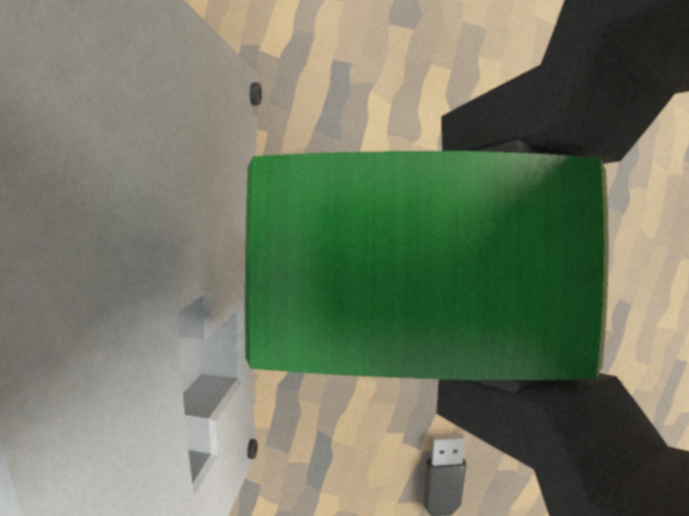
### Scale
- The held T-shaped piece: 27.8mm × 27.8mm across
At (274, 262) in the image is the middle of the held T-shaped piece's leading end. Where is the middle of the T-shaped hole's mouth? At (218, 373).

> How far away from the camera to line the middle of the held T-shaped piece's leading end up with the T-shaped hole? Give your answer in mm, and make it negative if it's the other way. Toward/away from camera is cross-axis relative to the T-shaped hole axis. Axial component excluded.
+12.1

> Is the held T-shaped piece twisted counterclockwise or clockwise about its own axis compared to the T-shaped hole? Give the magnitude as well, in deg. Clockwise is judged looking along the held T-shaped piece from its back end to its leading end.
Clockwise, 9 degrees

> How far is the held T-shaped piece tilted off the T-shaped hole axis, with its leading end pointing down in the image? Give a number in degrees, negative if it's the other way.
+1

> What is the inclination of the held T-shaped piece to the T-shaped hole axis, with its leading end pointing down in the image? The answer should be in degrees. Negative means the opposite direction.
+1

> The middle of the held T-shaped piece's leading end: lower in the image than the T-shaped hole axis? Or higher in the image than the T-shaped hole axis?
Higher

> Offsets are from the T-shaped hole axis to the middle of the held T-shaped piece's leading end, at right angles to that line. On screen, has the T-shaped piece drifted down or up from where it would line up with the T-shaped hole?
Up

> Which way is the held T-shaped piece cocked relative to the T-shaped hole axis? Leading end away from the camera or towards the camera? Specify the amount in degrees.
Away, 6 degrees

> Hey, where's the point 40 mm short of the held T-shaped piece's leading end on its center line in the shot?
(530, 266)

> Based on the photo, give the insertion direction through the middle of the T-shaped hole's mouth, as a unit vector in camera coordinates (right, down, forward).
[-0.99, -0.06, 0.09]

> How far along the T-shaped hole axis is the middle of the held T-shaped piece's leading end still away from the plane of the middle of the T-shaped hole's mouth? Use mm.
11.8 mm

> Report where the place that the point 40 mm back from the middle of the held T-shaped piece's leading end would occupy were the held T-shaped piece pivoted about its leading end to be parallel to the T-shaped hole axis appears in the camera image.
(522, 276)

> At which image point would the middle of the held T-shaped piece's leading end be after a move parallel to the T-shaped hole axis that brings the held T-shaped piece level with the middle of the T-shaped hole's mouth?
(204, 259)

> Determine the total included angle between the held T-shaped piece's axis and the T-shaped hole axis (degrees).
6 degrees
